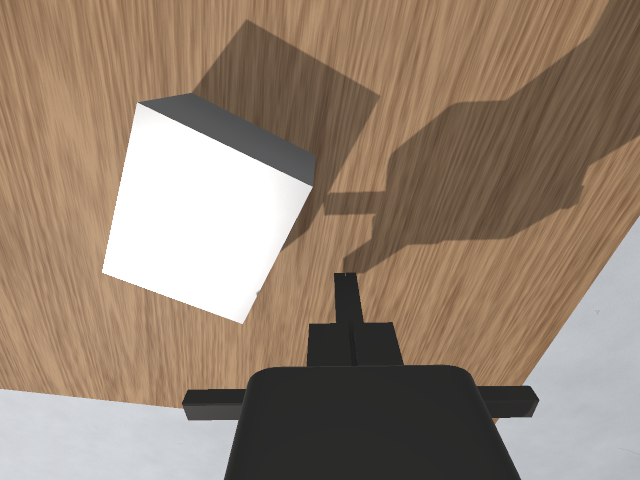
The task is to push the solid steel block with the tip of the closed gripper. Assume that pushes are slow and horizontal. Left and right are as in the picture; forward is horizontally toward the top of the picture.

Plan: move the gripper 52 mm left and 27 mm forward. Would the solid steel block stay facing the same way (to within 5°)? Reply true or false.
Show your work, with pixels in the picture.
The push goes from (344, 279) to (240, 233).
In the picture, it goes mostly left.
The center of mass is at (217, 209). Projected to the push's height, it's at (227, 196).
The push's line passes below the center of mass.
Pushing left, below the center of mass, turns it clockwise.
Answer: false

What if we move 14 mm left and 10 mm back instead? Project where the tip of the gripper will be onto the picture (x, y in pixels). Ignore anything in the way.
(318, 294)

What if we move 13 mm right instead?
(369, 279)

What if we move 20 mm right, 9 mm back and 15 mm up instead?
(386, 312)

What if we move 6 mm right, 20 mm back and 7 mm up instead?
(355, 316)
